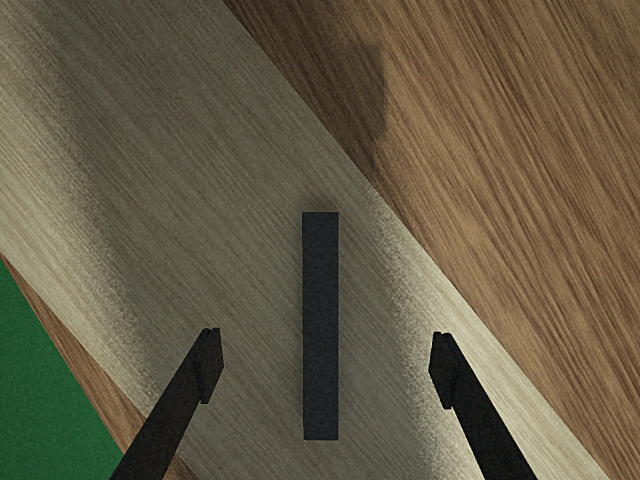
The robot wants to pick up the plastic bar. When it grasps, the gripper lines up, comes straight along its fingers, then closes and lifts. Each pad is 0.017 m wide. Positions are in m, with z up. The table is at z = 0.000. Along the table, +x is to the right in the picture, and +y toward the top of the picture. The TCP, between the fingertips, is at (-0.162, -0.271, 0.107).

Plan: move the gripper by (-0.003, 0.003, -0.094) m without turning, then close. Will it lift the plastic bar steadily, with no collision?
Yes.

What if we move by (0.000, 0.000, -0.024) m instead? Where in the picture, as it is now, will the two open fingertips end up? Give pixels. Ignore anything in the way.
(240, 324) and (412, 327)

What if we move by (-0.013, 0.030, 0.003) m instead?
(180, 261) and (396, 264)

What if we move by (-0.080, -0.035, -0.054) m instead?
(104, 369) and (241, 372)

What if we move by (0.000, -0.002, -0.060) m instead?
(258, 305) and (394, 308)
